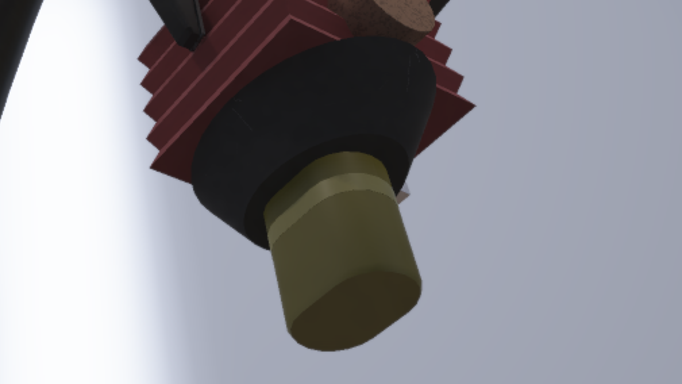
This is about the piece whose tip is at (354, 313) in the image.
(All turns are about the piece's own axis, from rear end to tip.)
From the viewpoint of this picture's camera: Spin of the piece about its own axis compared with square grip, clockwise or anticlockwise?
clockwise
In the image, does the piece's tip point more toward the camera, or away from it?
toward
